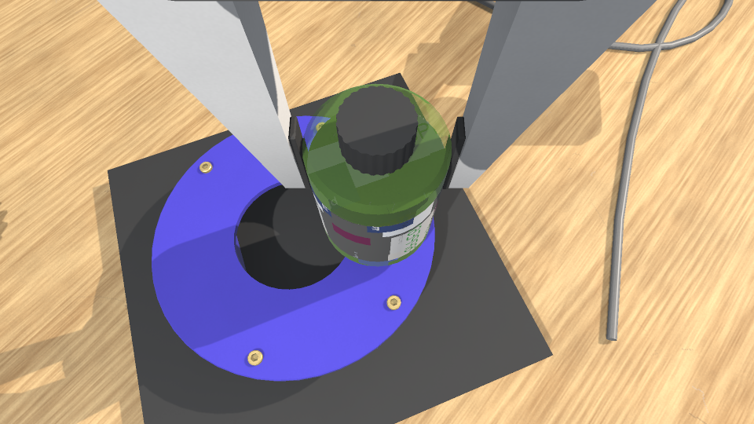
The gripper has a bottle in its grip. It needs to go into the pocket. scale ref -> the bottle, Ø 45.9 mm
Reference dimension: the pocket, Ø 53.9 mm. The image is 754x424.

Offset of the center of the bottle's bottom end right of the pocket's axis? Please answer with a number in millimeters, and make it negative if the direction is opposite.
36.9
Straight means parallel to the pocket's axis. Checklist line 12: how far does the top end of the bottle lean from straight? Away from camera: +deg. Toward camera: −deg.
-4°
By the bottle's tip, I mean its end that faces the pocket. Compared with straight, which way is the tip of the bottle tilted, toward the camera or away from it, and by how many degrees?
Away from the camera, 4°
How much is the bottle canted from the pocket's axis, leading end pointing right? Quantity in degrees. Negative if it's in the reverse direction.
-1
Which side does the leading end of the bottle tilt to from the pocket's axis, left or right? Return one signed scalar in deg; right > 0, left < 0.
-1
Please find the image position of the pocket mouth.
[293, 231]
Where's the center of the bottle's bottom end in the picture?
[377, 215]
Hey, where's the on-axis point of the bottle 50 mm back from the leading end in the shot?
[377, 159]
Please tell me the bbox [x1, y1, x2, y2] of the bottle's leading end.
[328, 172, 425, 262]
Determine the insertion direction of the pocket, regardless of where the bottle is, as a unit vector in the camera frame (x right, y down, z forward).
[0.04, 0.43, 0.90]
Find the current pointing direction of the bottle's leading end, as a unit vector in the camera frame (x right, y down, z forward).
[0.00, 0.37, 0.93]
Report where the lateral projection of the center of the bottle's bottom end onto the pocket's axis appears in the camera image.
[288, 221]
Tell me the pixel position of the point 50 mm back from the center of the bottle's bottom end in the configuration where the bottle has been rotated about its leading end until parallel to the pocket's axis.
[370, 151]
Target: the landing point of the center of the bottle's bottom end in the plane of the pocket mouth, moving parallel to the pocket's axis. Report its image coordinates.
[378, 225]
